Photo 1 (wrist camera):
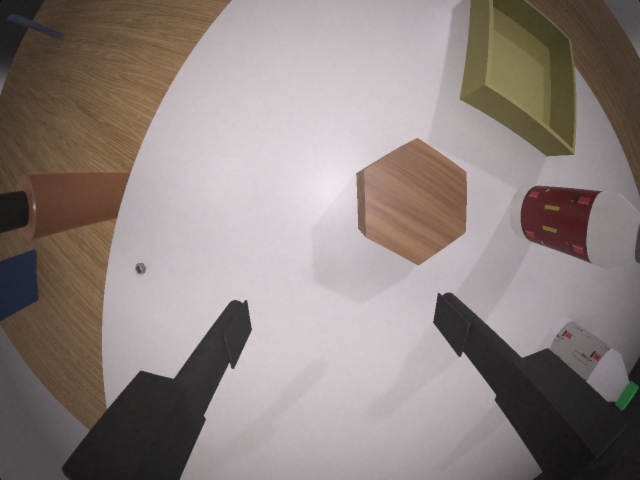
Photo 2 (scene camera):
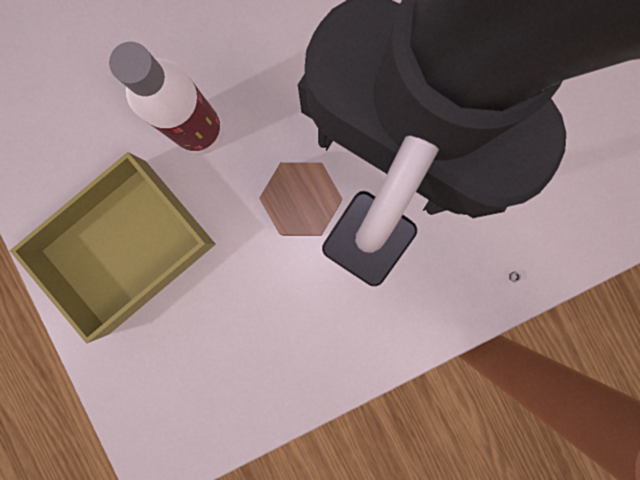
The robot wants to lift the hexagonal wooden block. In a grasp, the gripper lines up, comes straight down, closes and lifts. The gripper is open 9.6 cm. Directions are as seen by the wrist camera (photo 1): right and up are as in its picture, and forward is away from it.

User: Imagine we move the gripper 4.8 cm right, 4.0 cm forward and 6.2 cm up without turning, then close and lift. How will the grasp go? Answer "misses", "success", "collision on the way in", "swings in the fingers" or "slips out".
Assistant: success

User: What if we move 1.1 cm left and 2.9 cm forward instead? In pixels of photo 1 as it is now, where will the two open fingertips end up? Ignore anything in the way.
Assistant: [244, 301] and [398, 297]

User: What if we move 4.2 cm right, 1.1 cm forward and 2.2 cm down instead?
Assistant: [330, 348] and [479, 330]
